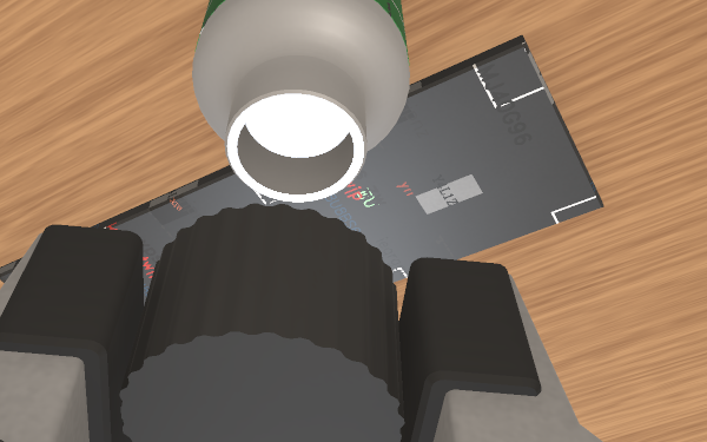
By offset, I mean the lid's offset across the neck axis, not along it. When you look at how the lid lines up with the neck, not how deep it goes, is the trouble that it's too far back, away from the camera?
No

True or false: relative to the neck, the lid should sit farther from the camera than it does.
True

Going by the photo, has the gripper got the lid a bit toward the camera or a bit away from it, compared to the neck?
A bit toward the camera, 5 mm.

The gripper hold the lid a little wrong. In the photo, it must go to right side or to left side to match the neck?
Right side
